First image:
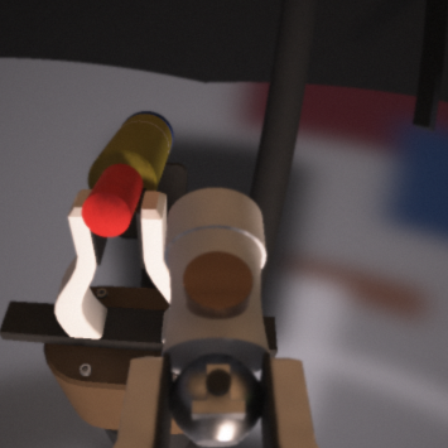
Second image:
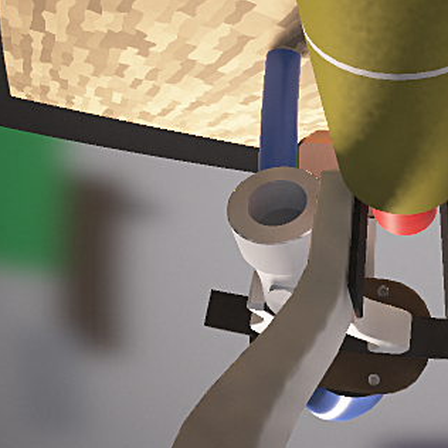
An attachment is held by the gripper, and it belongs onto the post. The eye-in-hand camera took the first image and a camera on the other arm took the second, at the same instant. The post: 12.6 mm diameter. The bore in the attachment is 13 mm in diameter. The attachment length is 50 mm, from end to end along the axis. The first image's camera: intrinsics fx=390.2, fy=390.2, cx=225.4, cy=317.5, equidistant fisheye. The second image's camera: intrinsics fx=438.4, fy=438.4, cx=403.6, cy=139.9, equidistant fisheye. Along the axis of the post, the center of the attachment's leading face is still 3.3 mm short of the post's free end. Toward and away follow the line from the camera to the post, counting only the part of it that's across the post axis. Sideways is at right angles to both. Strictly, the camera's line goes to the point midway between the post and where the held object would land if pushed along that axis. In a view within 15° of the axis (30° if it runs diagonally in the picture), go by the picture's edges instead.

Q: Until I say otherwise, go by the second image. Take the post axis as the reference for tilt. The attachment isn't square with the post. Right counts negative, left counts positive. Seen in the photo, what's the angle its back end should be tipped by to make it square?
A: -8°
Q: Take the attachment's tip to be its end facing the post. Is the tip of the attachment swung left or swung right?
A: It's swung right.
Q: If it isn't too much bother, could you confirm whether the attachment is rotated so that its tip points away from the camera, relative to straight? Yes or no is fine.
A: Yes
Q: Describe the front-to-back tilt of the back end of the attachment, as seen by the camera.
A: Leaning toward the camera
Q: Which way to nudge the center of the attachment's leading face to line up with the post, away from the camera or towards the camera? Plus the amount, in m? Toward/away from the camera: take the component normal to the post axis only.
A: 0.0114 m towards
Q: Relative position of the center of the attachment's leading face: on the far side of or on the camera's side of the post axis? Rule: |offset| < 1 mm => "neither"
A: Far side
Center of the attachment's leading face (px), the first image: (214, 221)
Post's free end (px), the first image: (105, 215)
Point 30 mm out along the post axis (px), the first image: (69, 295)
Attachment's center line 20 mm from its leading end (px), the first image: (215, 294)
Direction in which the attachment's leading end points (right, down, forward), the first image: [-0.02, -0.88, 0.48]
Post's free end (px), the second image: (404, 205)
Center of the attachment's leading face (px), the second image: (276, 202)
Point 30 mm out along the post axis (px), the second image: (405, 253)
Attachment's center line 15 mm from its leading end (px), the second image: (288, 244)
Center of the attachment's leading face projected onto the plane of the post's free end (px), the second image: (272, 195)
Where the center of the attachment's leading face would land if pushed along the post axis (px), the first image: (214, 214)
